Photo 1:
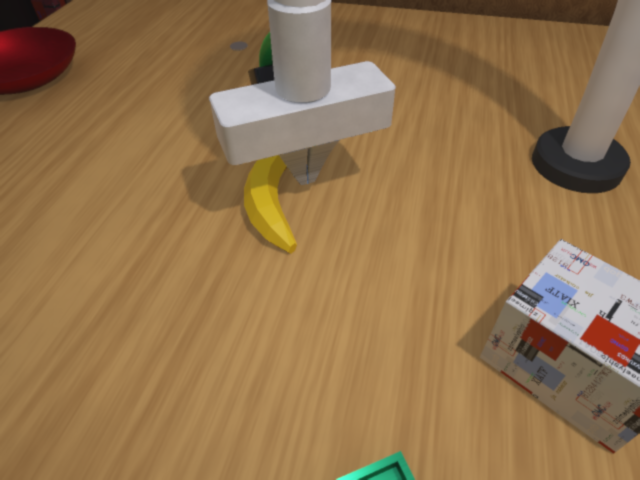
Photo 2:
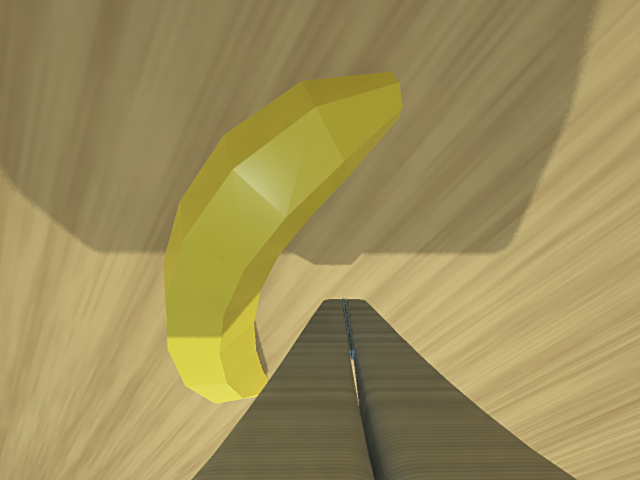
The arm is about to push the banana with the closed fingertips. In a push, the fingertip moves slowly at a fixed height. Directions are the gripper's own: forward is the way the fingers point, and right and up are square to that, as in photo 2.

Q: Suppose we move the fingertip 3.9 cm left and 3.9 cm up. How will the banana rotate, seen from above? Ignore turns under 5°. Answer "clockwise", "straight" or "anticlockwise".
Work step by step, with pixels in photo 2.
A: The push goes from (344, 302) to (211, 194).
In photo 2, it goes mostly left.
The center of mass is at (237, 281). Projected to the push's height, it's at (235, 285).
The push's line passes above the center of mass.
Pushing left, above the center of mass, turns it counterclockwise.
Answer: anticlockwise

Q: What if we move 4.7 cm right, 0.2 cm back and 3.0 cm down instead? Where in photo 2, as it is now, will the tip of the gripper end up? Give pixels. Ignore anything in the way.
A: (455, 362)
